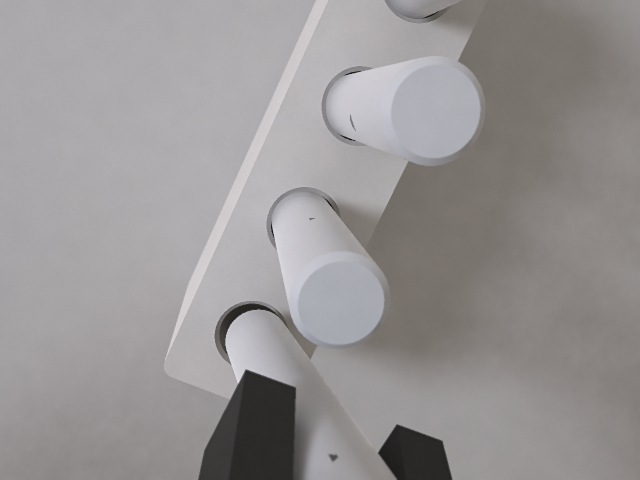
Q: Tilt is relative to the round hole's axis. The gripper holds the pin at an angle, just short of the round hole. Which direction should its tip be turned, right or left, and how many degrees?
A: Right, 8 degrees

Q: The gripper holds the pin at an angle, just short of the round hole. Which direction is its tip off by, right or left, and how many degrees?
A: Left, 8 degrees

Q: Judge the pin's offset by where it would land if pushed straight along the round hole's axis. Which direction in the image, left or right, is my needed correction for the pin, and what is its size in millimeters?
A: Left, 1 mm

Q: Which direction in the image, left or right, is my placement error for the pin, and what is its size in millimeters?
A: Right, 1 mm

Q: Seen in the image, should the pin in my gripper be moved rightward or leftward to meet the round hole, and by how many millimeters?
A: Leftward, 1 mm

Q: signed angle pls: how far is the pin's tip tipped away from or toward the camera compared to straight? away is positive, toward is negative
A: +4°

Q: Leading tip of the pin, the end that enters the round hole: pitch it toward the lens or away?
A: Toward the lens

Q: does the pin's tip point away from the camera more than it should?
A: yes
